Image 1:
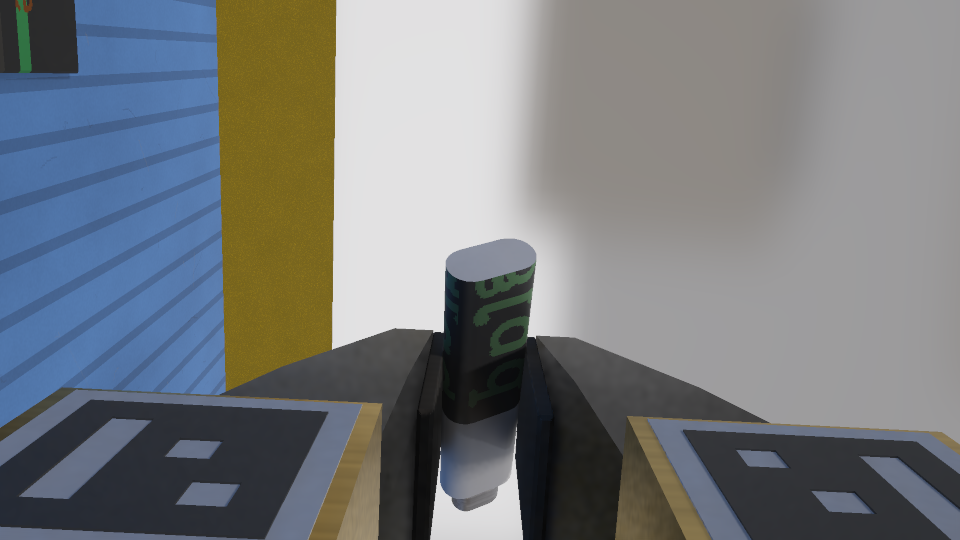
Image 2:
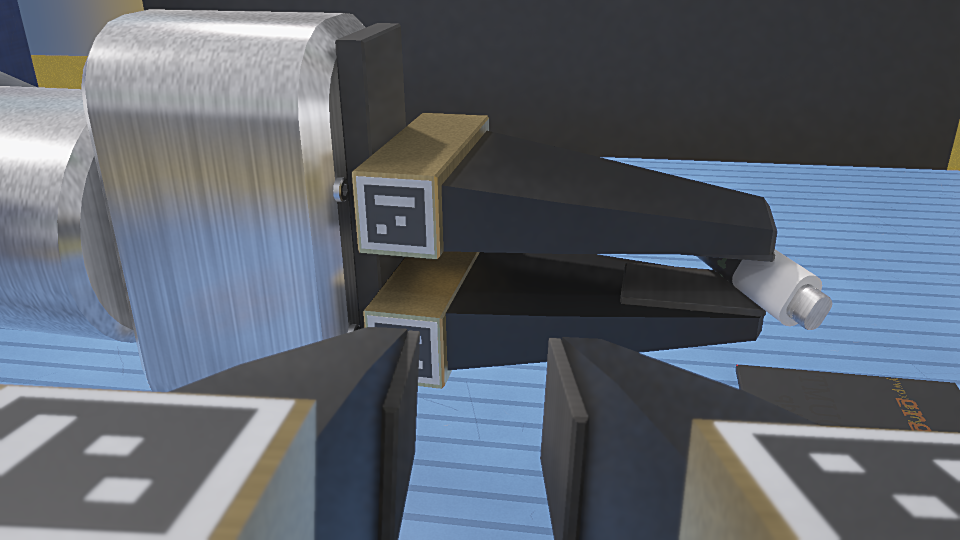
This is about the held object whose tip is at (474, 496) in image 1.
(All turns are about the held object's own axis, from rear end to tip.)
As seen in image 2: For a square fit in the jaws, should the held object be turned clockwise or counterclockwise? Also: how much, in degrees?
counterclockwise, 28°
